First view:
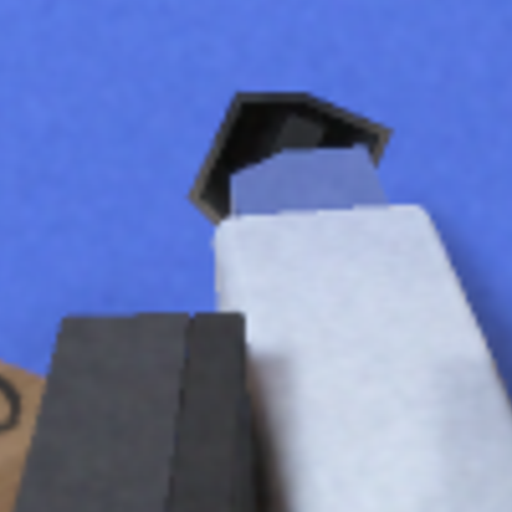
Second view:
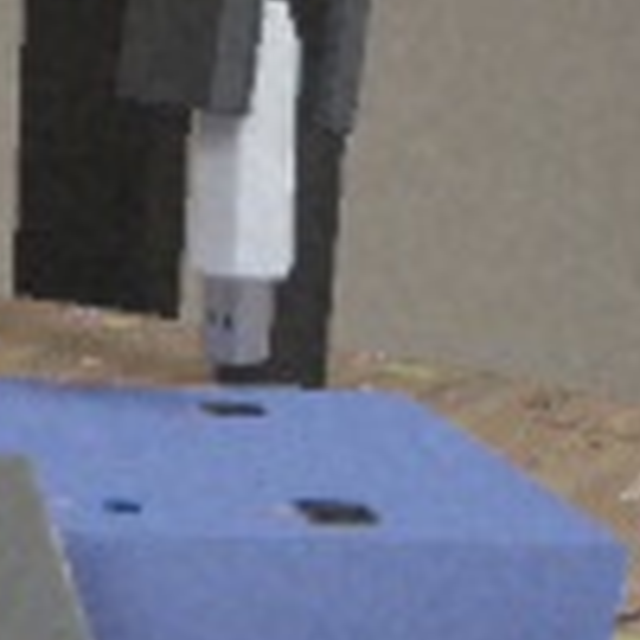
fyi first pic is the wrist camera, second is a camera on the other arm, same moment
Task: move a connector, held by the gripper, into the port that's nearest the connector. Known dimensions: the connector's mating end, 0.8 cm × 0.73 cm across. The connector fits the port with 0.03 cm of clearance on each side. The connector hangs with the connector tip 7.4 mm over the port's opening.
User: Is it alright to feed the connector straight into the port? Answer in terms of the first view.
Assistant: Not yet. Roll the connector 27 deg clockwise, as seen from its rear end. Then slide it straight in.
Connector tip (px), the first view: (299, 220)
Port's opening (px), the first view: (284, 175)
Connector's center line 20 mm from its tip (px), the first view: (343, 364)
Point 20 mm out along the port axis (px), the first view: (316, 302)
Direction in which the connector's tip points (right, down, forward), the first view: [-0.14, -0.42, 0.90]
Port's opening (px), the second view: (233, 409)
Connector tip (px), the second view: (236, 358)
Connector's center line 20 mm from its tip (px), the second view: (242, 216)
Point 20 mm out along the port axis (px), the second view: (244, 269)
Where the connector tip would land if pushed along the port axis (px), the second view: (232, 409)
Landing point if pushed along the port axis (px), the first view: (288, 177)
